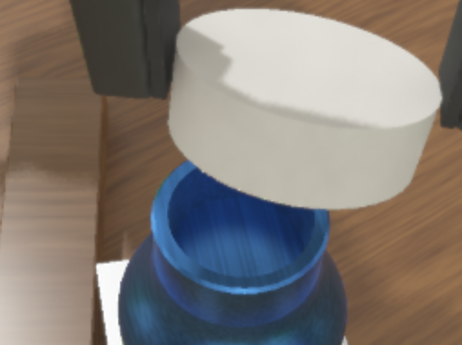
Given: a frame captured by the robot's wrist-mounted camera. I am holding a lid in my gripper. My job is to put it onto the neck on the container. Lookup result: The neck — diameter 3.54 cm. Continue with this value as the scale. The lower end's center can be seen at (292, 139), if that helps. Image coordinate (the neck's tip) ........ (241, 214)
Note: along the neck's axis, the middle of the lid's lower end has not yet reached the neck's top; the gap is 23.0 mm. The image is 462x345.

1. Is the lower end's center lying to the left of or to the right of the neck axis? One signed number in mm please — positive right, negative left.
+7.4
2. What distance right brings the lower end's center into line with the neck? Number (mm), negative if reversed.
-7.4
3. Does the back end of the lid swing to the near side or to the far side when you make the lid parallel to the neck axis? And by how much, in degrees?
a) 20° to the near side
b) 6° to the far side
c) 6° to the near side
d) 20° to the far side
a
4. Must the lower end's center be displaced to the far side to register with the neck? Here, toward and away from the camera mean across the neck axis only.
Yes
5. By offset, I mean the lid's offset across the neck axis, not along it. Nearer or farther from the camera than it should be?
nearer
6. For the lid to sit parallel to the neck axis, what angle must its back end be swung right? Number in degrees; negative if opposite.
-4
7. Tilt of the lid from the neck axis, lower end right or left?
Left
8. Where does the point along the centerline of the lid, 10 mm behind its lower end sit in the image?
(306, 80)
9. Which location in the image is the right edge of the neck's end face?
(327, 225)
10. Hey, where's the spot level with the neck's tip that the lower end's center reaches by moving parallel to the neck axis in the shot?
(278, 223)
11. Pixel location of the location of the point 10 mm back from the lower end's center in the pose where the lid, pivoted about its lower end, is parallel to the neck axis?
(300, 93)
